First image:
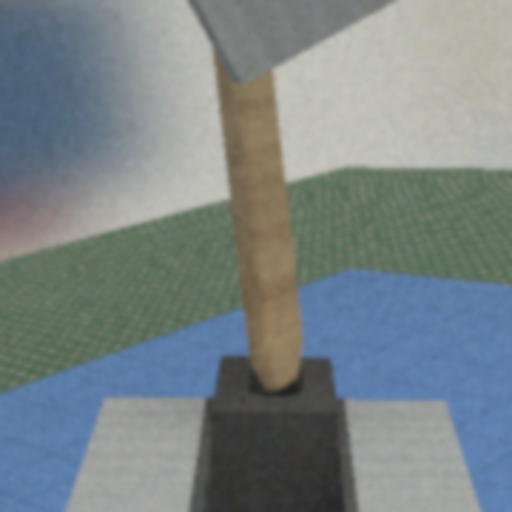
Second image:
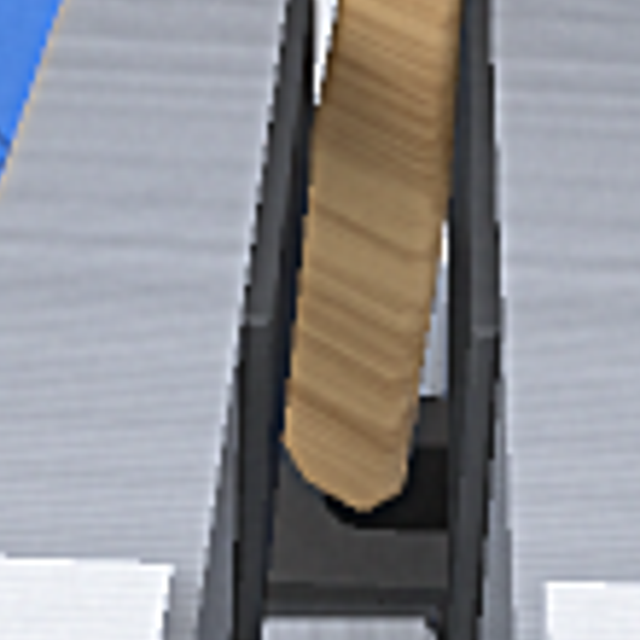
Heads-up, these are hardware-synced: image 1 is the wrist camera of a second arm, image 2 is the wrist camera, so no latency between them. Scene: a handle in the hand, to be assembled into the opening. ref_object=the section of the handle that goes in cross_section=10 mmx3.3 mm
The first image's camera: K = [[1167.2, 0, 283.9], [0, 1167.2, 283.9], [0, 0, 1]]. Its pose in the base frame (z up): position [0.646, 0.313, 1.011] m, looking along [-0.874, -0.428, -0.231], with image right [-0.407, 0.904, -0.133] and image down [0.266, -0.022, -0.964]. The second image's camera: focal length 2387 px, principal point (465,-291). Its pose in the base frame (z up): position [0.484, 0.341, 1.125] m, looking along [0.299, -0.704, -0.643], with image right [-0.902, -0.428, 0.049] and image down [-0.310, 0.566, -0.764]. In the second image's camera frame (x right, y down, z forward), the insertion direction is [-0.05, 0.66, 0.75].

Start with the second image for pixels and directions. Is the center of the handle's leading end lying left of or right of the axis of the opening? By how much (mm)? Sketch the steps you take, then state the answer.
Leading end at (339,484), opening at (411,487)
Gap along the axis ≈ 1.4 mm
Pushed straight in, it lands at (338,492)
Its miss has a component of 72.1 px left
Scale that way ≈ 13.4 px/mm
Offset = 72.1 / 13.4 = 5.4 mm
So: left, 5.4 mm

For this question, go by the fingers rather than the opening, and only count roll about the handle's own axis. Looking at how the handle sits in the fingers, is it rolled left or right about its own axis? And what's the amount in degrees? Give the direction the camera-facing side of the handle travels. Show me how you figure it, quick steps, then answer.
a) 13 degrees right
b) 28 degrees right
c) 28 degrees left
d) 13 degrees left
Across its leading end, its midline runs from (304,465) to (373,504)
Square in the fingers, that would run from (298,481) to (379,487)
So it's rolled about 28° left
So: c

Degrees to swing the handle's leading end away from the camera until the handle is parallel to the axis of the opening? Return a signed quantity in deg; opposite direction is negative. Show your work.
If it were straight, the handle would be seen about 23° from end-on
It's seen about 31° from end-on
Its rear end leans 31 - 23 = 8° away from the camera, so its leading end points towards the camera
So: 8

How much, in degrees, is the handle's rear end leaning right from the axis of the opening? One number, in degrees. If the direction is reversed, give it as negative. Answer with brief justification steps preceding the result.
Leading end at (339,484)
50 mm back along its center line: (395,43)
If it were straight, that would be at (351,126)
The difference has a component of 38.2 px right
At about 16.85 px/mm, that's 38.2 / 16.85 = 2.3 mm
Its rear end leans asin(2.3 / 50) = 3° that way, so its leading end points left
So: 3

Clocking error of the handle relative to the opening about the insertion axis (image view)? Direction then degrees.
CW 28 deg

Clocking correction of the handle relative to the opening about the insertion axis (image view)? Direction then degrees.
CCW 28 deg
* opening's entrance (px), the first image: (275,379)
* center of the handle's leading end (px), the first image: (280,382)
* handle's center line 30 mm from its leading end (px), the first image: (251,130)
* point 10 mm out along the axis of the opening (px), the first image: (276,301)
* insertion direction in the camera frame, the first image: [-0.01, 0.97, 0.22]
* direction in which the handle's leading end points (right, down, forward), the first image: [0.11, 0.98, 0.18]
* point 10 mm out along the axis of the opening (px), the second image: (416,429)
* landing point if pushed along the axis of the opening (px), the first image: (280,393)
